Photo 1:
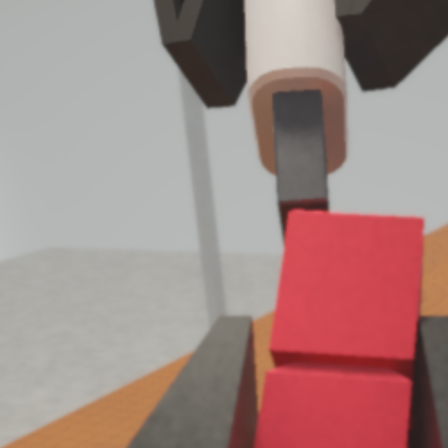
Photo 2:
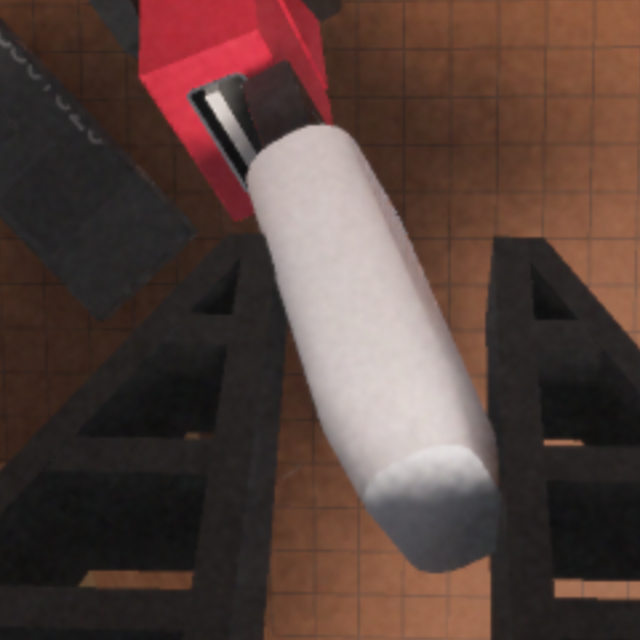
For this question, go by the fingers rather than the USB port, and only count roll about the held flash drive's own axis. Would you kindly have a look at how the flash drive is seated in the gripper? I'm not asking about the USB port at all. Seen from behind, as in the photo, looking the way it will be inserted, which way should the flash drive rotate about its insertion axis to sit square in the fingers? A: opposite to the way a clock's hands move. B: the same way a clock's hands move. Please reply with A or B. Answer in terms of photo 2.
B
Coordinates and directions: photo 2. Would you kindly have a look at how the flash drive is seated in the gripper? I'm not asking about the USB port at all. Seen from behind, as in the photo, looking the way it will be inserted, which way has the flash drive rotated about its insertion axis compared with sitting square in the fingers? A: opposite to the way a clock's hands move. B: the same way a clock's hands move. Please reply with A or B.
A
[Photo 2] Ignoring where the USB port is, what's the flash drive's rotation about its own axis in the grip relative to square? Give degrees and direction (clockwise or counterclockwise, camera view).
24° counterclockwise
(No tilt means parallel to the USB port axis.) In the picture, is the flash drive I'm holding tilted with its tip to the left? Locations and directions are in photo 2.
Yes
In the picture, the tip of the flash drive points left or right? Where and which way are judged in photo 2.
left
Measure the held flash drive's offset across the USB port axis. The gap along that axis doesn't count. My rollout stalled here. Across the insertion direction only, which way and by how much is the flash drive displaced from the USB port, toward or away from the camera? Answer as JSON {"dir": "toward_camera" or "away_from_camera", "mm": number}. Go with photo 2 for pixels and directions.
{"dir": "toward_camera", "mm": 3.0}
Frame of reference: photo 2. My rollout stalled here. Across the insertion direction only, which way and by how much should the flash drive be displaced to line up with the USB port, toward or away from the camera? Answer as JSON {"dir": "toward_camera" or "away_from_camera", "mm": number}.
{"dir": "away_from_camera", "mm": 3.0}
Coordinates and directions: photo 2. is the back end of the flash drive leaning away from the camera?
no
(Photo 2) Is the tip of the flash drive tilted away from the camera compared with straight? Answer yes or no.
yes
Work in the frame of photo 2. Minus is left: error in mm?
4.4 mm
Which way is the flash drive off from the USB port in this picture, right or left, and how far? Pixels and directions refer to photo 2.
Right, 4.4 mm
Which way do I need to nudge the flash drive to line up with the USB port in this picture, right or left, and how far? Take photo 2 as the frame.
Left, 4.4 mm
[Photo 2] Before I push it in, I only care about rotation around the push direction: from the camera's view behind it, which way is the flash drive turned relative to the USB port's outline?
Counterclockwise
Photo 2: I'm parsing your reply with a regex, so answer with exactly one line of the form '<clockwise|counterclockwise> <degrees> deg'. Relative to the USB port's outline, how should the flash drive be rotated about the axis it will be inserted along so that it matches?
clockwise 3 deg
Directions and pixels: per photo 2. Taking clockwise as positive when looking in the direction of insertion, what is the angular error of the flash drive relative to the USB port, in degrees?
-3°
